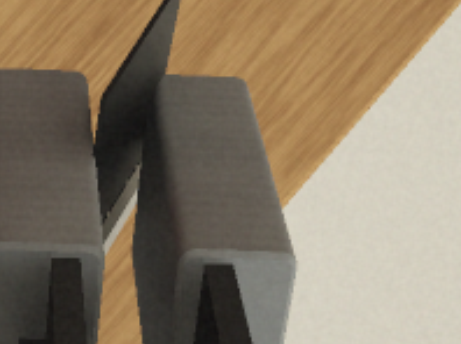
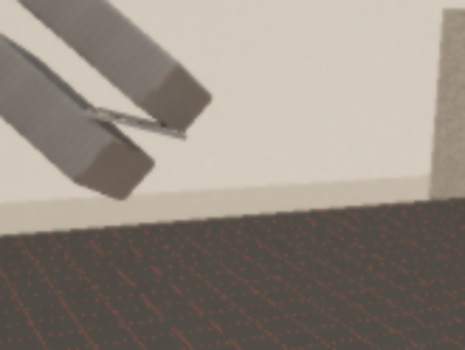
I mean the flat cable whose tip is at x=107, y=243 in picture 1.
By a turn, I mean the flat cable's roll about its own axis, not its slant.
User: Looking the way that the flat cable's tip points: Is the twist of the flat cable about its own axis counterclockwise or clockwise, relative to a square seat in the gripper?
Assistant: clockwise
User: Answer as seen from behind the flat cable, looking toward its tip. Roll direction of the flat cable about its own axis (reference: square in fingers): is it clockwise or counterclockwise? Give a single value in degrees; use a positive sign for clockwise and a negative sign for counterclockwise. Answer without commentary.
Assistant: 27
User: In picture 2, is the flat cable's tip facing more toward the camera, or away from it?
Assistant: toward
